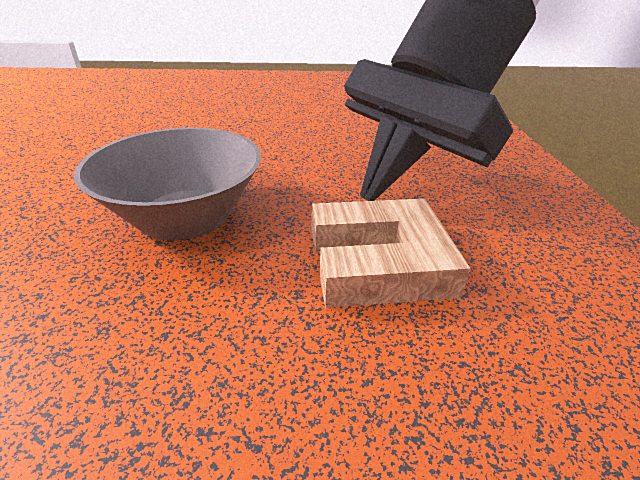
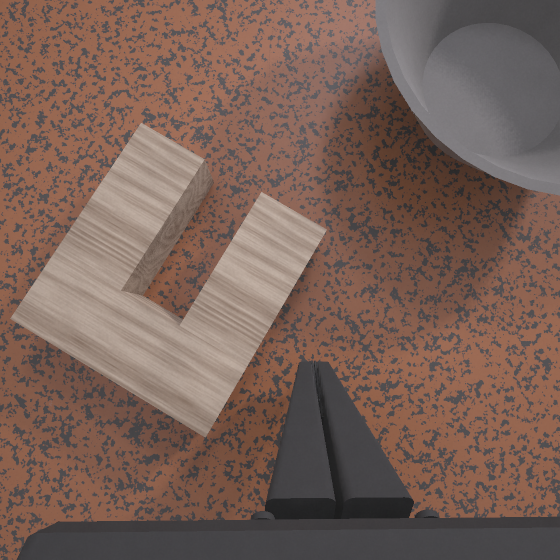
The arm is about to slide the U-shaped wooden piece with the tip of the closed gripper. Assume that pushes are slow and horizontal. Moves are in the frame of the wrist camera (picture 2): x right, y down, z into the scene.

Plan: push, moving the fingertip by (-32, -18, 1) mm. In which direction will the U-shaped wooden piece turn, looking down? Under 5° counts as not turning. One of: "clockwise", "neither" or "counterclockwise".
neither

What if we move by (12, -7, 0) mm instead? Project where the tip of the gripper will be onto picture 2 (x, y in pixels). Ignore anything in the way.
(344, 347)

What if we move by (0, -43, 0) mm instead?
(313, 249)

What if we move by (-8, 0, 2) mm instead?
(290, 364)
